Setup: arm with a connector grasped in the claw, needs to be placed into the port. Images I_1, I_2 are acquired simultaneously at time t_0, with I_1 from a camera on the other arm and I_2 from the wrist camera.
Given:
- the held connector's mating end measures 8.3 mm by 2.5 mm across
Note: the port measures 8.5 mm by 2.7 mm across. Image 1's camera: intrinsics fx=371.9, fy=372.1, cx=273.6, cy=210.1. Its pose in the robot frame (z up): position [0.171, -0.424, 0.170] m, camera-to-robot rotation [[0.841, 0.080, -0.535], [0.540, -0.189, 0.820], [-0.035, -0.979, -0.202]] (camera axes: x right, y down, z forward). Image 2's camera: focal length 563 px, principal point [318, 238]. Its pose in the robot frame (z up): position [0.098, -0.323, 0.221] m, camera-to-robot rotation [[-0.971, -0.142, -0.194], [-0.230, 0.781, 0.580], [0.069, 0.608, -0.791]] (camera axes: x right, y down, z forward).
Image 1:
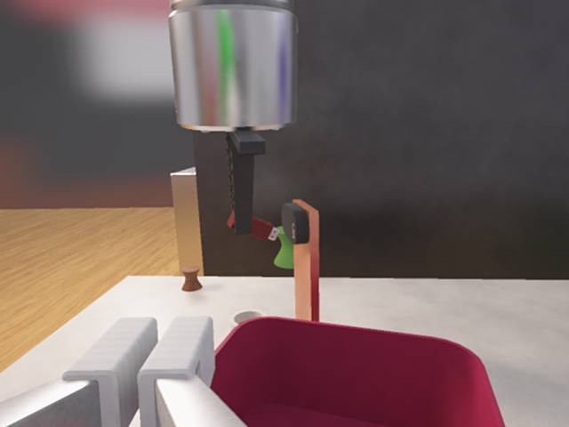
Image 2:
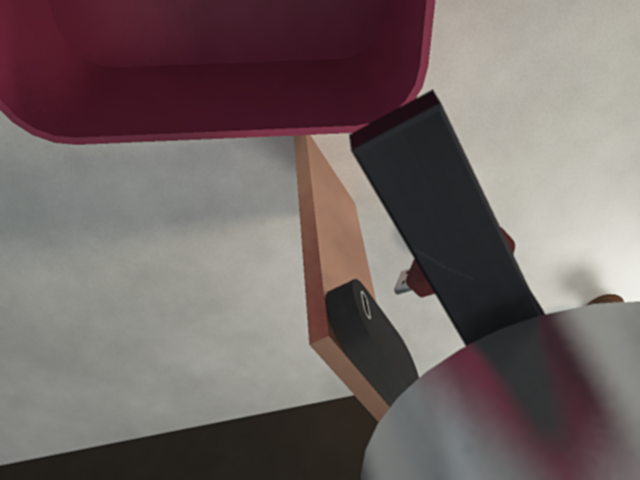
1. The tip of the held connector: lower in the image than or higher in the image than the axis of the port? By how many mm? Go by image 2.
Higher, 1.6 mm
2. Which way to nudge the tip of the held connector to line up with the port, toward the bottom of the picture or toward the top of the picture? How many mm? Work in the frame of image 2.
Down, 1.6 mm
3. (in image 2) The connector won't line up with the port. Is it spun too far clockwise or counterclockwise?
It's spun 8° too far clockwise.
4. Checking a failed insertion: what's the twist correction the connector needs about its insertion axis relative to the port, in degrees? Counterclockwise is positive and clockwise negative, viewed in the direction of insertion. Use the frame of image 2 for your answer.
8°
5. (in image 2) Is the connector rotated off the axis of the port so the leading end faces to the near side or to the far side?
Far side
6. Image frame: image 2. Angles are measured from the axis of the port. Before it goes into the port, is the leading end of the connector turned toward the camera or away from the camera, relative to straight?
away
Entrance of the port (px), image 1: [293, 230]
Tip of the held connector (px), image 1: [276, 234]
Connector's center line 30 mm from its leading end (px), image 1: [238, 220]
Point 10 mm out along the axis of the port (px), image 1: [278, 232]
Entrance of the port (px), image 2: [365, 304]
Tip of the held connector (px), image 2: [399, 282]
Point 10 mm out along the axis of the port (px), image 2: [397, 290]
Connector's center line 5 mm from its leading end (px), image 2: [412, 278]
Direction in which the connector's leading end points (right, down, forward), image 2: [-0.60, 0.29, 0.74]
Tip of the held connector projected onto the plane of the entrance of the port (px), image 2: [363, 299]
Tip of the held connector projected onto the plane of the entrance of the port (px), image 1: [293, 233]
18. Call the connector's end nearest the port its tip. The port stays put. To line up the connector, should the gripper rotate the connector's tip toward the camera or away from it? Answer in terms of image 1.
Rotate the tip 27° toward the camera.
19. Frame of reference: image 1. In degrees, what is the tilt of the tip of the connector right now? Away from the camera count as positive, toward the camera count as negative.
+27°
